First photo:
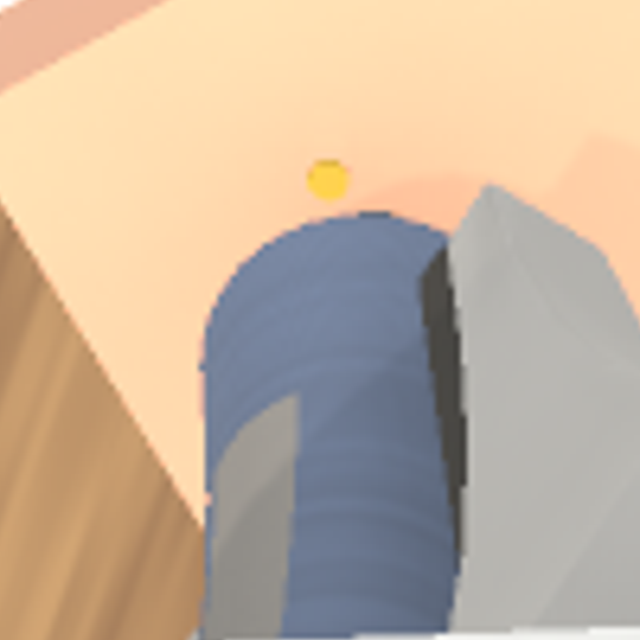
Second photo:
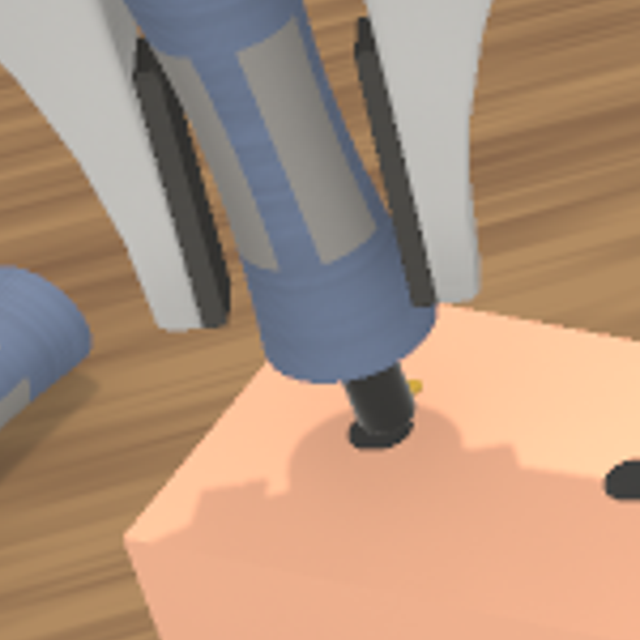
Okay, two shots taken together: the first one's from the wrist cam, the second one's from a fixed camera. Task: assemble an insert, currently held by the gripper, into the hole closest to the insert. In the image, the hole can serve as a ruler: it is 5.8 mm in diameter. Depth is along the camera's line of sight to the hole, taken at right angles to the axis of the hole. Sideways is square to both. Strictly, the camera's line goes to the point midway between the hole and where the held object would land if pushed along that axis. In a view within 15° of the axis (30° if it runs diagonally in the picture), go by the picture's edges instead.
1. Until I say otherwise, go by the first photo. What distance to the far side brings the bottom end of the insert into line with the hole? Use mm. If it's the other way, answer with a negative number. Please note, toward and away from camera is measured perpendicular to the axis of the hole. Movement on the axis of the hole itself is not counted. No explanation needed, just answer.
1
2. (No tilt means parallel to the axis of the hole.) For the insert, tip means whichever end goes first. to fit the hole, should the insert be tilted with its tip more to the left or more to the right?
left
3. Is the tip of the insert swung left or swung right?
It's swung right.
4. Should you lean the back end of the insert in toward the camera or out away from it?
toward
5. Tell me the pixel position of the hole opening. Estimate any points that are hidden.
(387, 275)
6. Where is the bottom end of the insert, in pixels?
(377, 253)
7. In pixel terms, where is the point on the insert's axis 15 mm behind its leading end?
(367, 420)
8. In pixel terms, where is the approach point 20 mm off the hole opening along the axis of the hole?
(392, 482)
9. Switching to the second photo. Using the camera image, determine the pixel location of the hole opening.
(380, 429)
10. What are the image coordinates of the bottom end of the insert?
(389, 417)
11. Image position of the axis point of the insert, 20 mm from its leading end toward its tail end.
(319, 248)
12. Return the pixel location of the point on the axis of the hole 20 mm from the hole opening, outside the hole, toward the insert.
(327, 256)
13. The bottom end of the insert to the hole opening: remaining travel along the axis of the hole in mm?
0 mm
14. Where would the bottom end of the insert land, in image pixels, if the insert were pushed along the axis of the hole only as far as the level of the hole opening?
(389, 420)
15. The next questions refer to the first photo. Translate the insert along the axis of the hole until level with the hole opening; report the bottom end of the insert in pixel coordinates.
(377, 250)
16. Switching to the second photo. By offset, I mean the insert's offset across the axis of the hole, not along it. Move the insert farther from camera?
No
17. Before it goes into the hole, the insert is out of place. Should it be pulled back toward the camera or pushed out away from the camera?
Pulled back
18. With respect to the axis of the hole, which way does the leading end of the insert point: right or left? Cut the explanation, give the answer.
right
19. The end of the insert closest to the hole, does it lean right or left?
It leans right.
